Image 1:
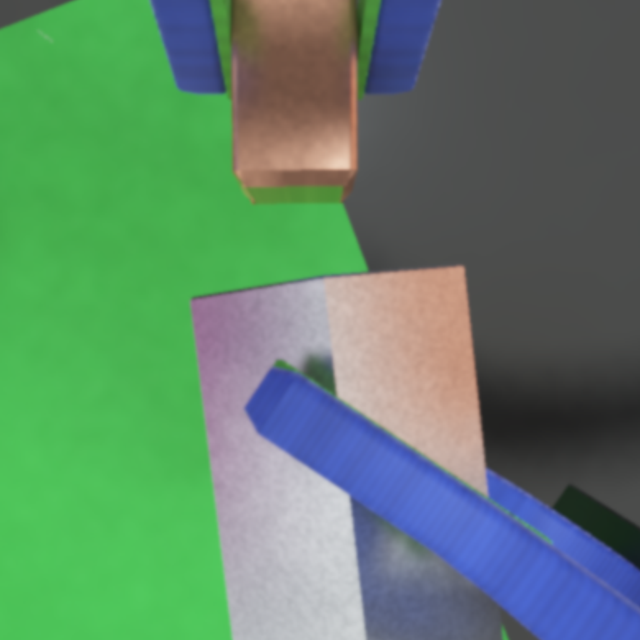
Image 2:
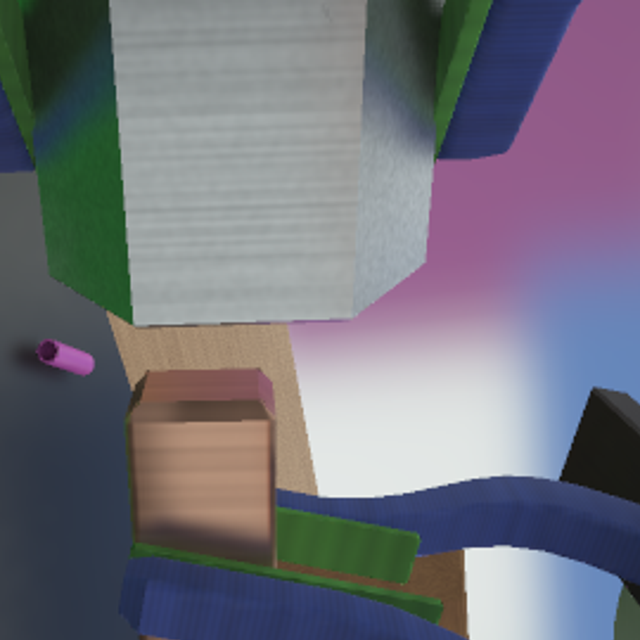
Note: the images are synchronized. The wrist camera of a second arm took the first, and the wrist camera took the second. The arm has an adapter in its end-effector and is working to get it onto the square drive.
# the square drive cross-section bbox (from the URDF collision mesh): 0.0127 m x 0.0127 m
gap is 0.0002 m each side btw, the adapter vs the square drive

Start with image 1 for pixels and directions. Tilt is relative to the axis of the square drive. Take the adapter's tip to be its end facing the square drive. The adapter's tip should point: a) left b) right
b
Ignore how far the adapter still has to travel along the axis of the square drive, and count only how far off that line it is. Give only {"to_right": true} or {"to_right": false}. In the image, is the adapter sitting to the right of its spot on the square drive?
{"to_right": true}
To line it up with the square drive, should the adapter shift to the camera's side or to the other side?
the other side
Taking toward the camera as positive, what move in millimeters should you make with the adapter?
-3.3 mm
